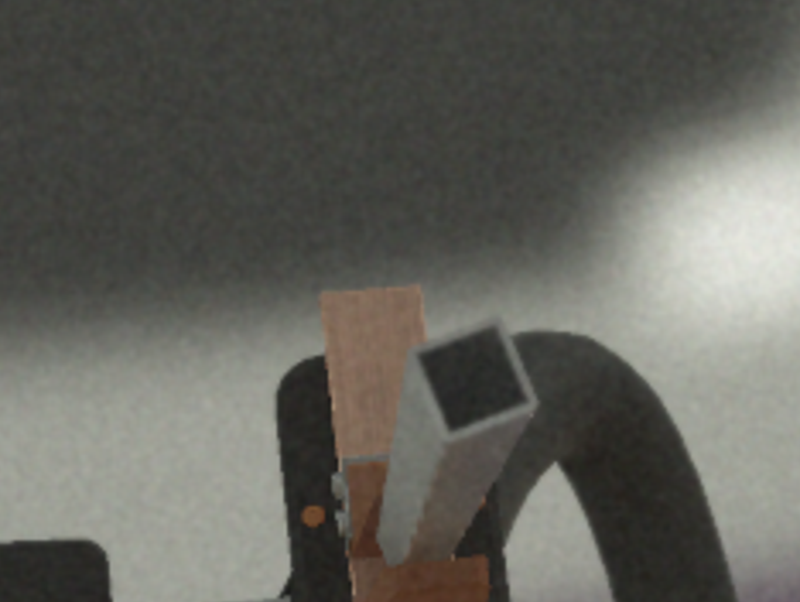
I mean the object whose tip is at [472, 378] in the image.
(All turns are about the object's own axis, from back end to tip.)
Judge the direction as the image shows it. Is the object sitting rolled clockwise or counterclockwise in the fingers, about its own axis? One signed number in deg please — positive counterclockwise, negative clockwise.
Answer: 15.7

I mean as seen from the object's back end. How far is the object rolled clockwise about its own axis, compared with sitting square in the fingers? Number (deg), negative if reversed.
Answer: 15.7
